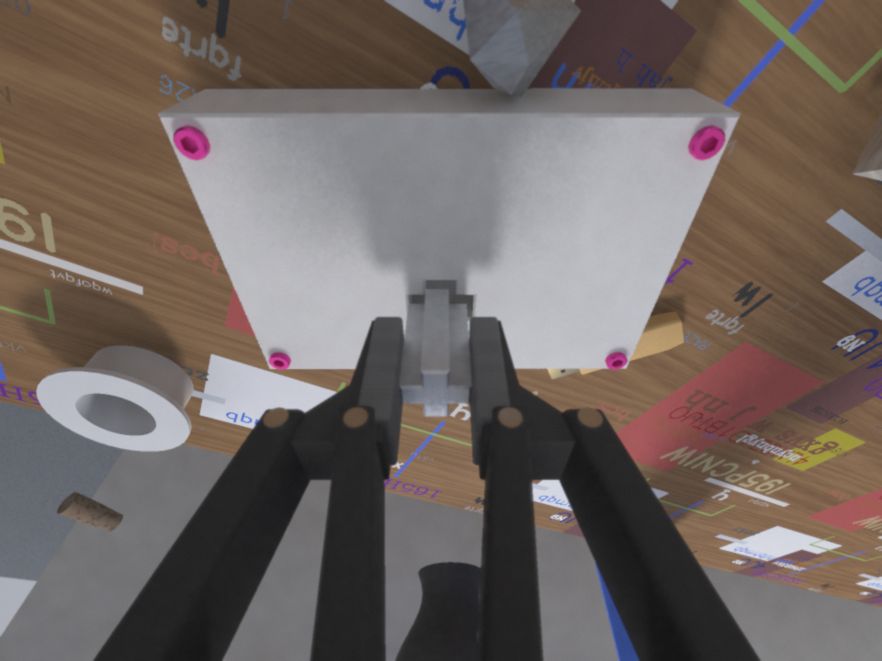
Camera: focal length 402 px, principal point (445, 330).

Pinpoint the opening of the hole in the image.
(441, 307)
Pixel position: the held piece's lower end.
(437, 311)
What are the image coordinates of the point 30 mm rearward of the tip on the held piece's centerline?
(435, 390)
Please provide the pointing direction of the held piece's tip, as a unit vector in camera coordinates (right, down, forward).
[0.00, -0.67, 0.74]
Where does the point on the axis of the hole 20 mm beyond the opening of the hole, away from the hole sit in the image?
(440, 356)
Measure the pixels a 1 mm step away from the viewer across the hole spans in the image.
2.6
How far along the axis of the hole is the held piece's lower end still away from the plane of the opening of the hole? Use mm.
1.6 mm
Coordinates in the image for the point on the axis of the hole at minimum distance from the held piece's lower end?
(441, 311)
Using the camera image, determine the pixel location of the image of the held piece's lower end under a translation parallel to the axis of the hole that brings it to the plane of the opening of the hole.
(437, 307)
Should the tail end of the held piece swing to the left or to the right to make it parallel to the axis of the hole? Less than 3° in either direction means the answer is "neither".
neither
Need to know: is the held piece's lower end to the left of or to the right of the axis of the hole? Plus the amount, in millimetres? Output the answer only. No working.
left, 1.0 mm
